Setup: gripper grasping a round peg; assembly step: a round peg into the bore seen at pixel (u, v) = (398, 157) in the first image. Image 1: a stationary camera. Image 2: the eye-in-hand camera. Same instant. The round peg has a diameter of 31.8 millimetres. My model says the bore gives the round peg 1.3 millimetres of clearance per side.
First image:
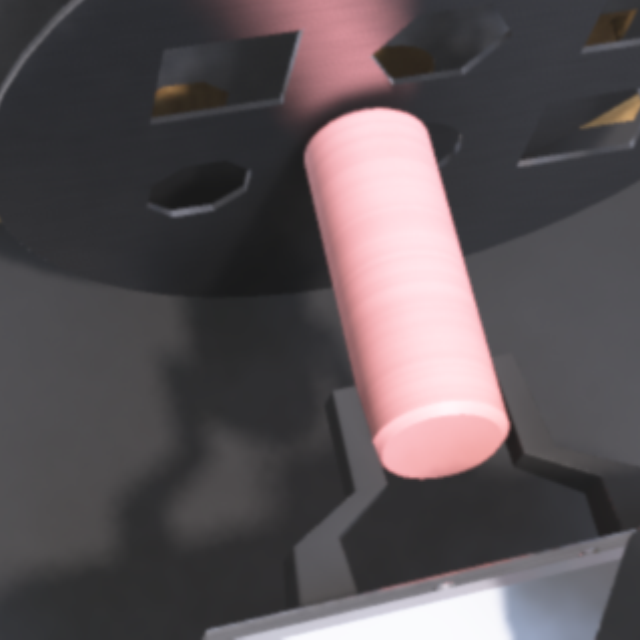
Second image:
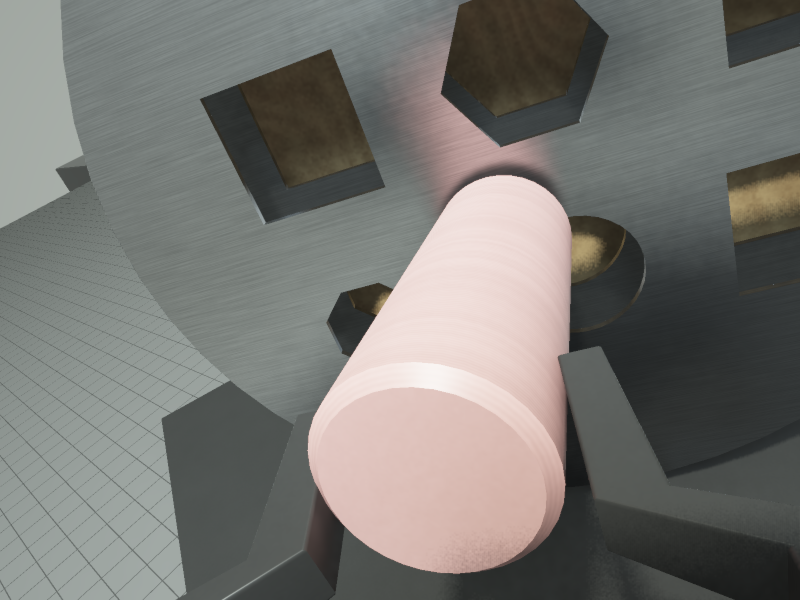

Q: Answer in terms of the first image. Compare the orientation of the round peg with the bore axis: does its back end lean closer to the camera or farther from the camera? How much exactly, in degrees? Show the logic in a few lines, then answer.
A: Tip at (364, 143)
50 mm back along its center line: (406, 306)
If it were straight, that would be at (422, 319)
The difference has a component of 14.1 px closer to the camera
At about 1.57 px/mm, that's 14.1 / 1.57 = 9.0 mm
Its back end leans asin(9.0 / 50) = 10° that way, so its tip points farther from the camera
So: 10° closer
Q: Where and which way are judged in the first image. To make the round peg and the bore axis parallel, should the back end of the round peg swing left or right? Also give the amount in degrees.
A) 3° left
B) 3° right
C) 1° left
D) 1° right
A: B
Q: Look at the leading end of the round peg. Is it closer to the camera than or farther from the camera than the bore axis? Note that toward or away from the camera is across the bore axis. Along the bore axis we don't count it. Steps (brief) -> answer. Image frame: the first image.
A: The first image: tip at (364, 143), bore at (398, 157)
The second image: tip at (503, 238), bore at (575, 277)
Let g be the gap along the axis, d the offset away from the first image's camera, and s the offset to the right in the first image
s ≈ -7.2 mm
In the first image it looks -5.9 mm out along the axis: 0.9 g + 0.44 d = -5.9
In the second image it looks -13.7 mm out along the axis: 0.52 g + 0.81 d - 0.27 s = -13.7
Solving: g = 4.2 mm, d = -22.0 mm
So: closer
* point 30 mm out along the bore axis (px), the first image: (432, 257)
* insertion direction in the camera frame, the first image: [-0.22, -0.83, 0.51]
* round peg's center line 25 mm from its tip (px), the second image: (491, 278)
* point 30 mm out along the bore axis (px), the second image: (595, 346)
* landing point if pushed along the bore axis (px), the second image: (503, 230)
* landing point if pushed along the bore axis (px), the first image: (360, 130)
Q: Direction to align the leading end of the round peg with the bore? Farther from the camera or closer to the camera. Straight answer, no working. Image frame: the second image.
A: farther
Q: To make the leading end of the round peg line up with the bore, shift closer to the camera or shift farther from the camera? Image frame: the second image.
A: farther
